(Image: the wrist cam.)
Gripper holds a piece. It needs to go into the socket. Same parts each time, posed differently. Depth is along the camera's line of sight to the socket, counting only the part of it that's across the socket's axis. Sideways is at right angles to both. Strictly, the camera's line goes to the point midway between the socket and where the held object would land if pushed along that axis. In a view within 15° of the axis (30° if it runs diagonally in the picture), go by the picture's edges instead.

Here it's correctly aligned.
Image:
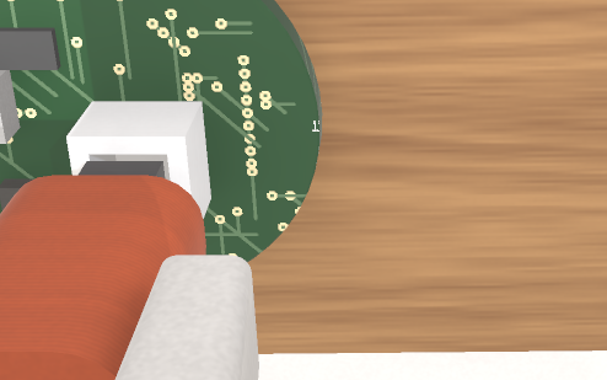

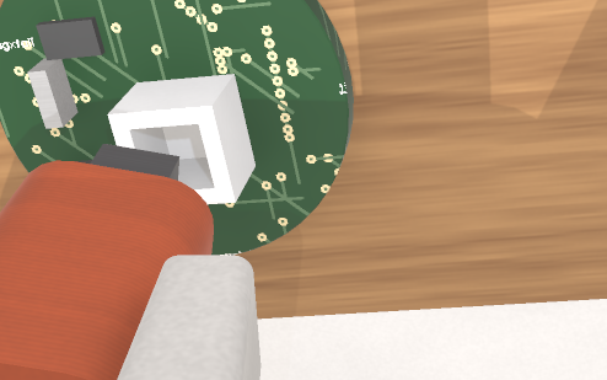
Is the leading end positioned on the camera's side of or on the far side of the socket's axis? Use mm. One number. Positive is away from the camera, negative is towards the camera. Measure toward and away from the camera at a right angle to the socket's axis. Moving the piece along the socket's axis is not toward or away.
-2.0
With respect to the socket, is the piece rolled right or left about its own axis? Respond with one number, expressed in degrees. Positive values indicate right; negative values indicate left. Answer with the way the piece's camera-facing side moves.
+18
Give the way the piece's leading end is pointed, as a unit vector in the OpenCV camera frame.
[0.04, -0.47, 0.88]

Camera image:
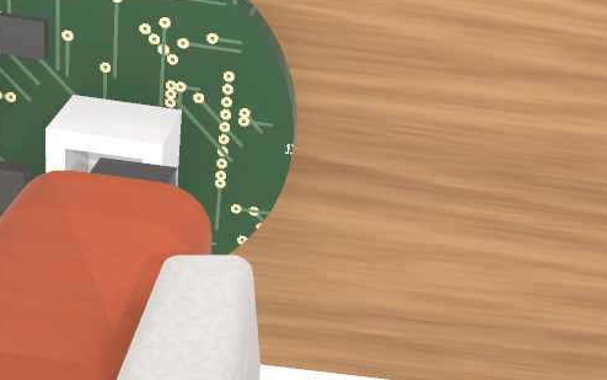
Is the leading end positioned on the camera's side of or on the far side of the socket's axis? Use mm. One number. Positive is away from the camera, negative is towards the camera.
-3.9
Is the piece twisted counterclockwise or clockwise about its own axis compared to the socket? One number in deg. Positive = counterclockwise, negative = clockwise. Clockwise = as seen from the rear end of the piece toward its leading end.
+1
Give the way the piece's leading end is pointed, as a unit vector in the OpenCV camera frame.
[0.03, -0.41, 0.91]

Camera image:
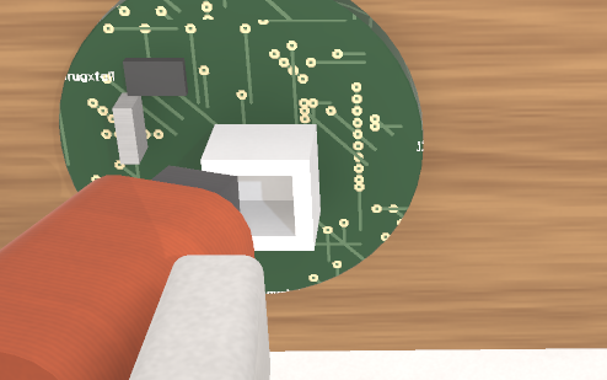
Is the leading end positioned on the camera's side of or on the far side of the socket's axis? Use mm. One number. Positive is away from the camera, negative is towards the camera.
-6.1
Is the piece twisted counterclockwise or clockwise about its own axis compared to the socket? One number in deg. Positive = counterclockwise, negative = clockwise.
0
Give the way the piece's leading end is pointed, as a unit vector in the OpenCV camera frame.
[0.30, -0.38, 0.88]

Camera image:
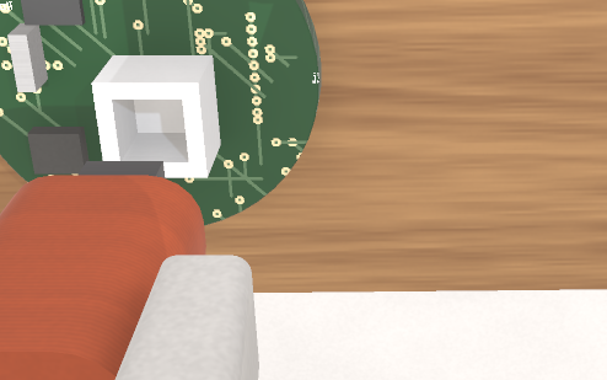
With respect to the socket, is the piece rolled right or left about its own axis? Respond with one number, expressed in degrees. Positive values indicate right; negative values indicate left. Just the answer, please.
0
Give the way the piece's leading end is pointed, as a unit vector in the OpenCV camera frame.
[0.00, -0.42, 0.91]

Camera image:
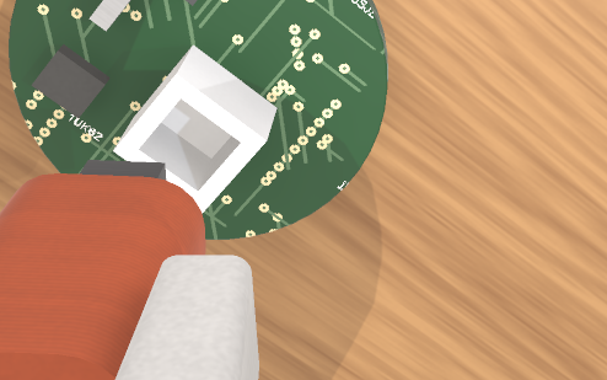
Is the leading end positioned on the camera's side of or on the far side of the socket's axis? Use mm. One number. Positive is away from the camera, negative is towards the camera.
+4.8
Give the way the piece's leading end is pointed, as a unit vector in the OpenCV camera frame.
[0.00, -0.42, 0.91]
